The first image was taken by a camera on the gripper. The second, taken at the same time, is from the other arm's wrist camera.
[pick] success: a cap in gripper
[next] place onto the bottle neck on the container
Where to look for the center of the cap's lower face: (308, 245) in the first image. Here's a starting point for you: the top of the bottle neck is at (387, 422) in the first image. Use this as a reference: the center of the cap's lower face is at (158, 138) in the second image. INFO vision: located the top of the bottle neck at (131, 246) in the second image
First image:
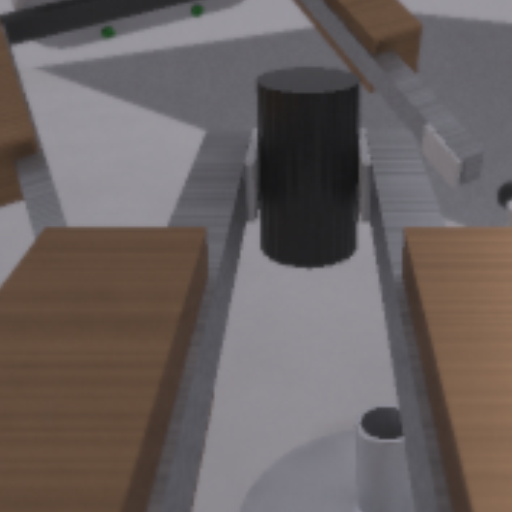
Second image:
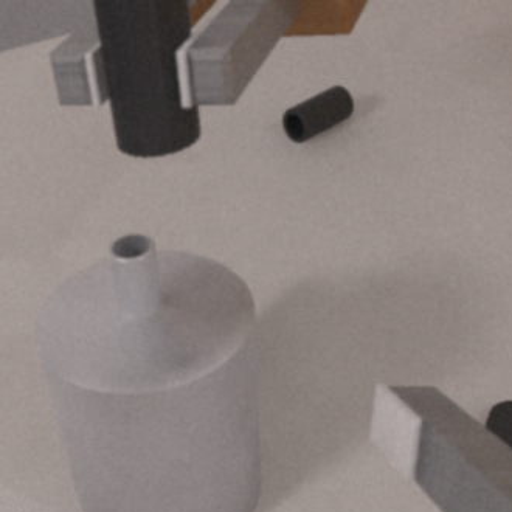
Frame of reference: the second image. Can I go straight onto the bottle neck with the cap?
Not yet. Swing the cap's top 4 deg toward the camera, pivoting on its bottom. Move the cap 9.2 mm left and 10.7 mm away from the camera. Then slide it straight on.
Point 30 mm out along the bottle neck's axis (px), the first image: (384, 267)
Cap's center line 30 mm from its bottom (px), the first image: (308, 79)
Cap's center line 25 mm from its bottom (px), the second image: (141, 9)
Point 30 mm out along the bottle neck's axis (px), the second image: (112, 130)
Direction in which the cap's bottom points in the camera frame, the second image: [0.17, 0.76, 0.62]
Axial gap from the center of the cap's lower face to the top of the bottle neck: 32.0 mm
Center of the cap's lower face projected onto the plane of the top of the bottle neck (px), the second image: (173, 266)
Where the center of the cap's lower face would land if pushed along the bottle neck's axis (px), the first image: (315, 405)
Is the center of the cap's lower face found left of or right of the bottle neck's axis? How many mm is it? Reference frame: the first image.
Left, 13.0 mm
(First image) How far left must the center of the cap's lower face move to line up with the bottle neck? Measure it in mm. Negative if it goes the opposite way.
-13.0
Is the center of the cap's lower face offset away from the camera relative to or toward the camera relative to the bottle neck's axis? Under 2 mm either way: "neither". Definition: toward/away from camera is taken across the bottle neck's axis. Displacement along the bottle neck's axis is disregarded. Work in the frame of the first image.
Away
